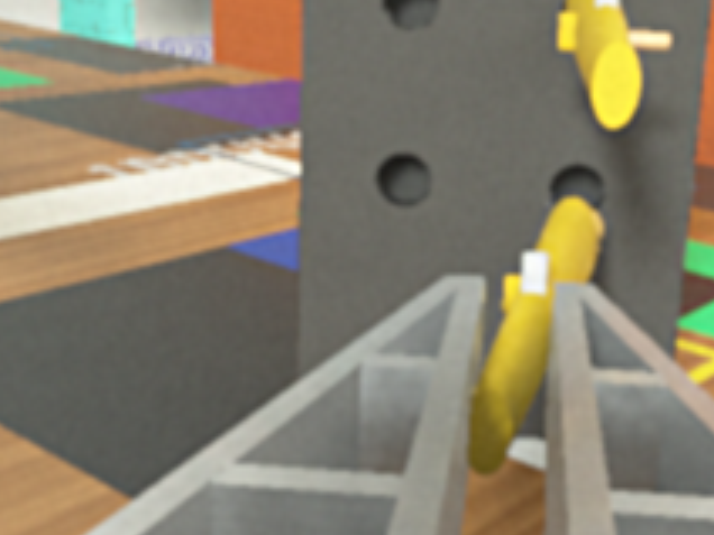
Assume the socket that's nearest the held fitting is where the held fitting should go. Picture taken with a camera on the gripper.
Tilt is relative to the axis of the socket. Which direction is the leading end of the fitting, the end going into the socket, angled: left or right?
right
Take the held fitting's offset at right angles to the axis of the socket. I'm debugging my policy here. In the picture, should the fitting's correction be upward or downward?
Upward
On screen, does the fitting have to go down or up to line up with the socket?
Up
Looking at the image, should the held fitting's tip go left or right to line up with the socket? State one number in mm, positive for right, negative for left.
0.2
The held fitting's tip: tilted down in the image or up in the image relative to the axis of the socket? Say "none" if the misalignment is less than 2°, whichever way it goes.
Down
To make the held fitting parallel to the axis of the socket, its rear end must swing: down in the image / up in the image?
Down
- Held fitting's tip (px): [577, 229]
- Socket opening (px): [577, 191]
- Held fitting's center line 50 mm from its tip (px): [525, 346]
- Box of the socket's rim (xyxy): [548, 163, 605, 218]
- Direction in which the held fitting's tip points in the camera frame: [0.17, -0.22, 0.96]
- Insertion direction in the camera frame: [0.04, -0.26, 0.96]
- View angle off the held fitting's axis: 14°
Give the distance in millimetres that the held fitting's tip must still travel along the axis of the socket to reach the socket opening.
Can't tell exactly from nearly end-on: about 0 to 13 mm. A side view would help.
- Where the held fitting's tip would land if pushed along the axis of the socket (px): [575, 211]
